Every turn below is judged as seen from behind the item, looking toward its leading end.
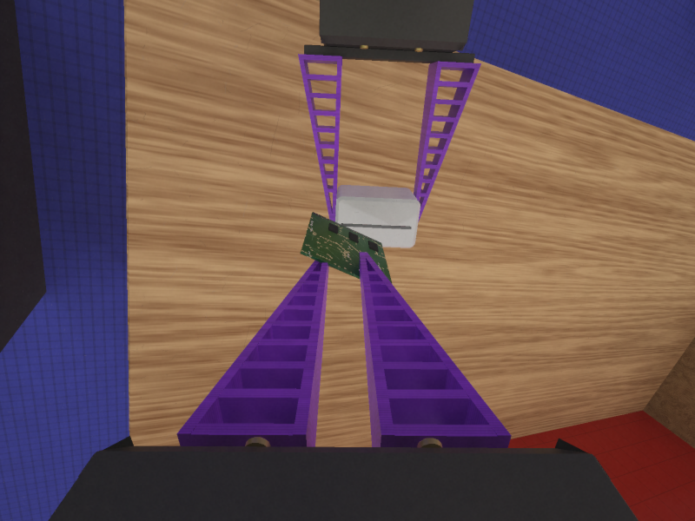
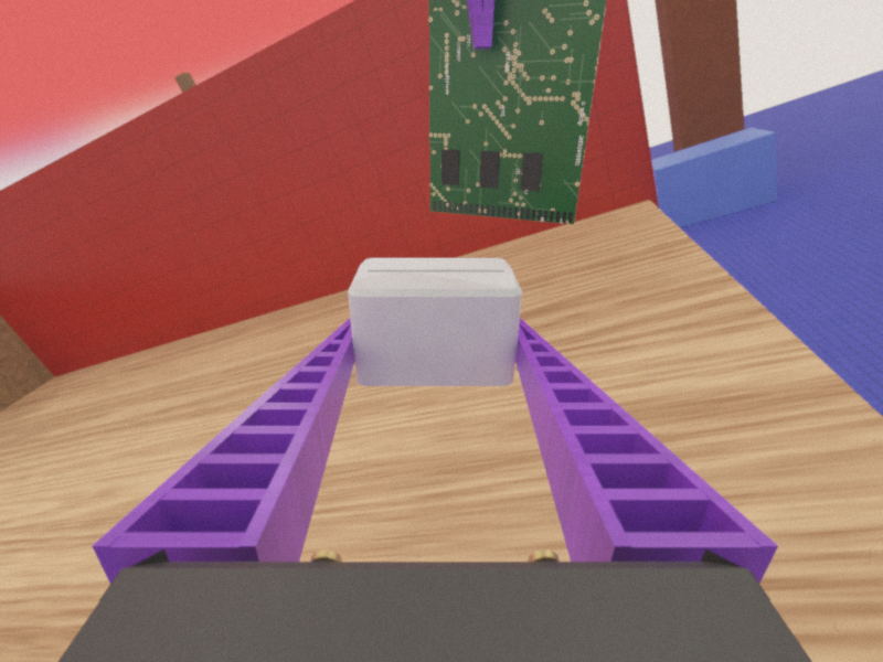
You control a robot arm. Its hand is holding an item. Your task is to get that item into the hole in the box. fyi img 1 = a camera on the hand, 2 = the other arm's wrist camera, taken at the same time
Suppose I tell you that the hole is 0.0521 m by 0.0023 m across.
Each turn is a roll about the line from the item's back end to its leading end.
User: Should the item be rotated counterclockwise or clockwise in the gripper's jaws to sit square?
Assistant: counterclockwise
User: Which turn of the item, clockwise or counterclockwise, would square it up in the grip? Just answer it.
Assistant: counterclockwise
